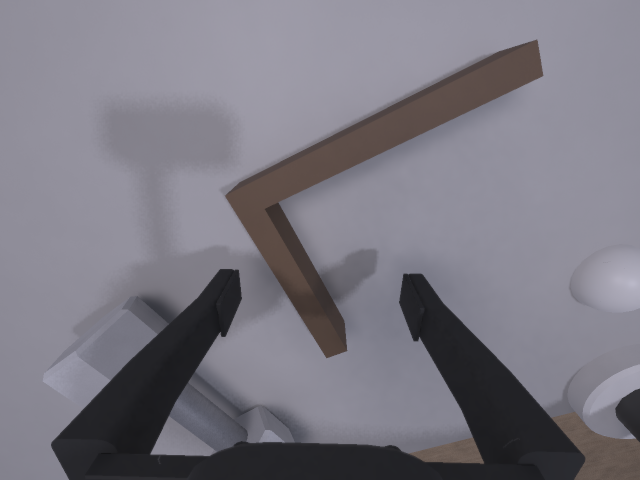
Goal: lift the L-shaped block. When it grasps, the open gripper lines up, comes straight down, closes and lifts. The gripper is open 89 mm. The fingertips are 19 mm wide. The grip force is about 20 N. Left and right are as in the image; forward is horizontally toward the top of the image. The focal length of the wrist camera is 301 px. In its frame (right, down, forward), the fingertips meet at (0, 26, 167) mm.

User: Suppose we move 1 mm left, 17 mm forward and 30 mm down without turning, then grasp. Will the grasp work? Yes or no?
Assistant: Yes

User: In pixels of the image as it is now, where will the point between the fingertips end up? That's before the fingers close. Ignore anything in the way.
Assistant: (320, 237)
